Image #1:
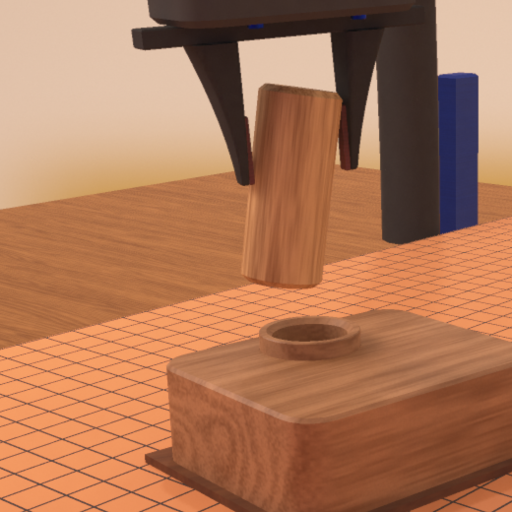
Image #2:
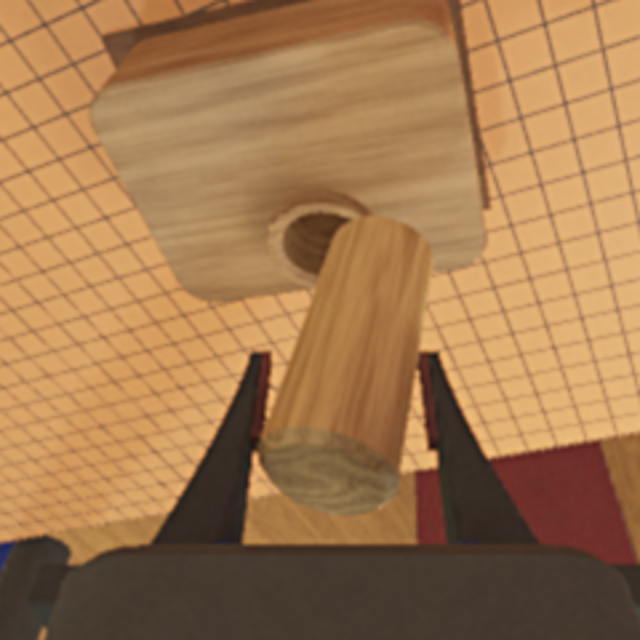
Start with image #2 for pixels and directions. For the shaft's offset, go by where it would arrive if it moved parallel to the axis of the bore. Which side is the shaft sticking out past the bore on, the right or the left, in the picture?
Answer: right
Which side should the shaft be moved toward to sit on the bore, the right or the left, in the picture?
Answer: left
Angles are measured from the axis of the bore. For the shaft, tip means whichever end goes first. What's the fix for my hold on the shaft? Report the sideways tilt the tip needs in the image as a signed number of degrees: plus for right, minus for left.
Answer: -9°
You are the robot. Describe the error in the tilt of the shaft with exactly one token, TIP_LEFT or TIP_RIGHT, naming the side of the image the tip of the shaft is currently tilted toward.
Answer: TIP_RIGHT
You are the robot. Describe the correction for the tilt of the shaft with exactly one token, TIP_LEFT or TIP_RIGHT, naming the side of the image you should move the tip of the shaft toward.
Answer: TIP_LEFT
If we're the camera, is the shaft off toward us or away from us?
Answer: toward us
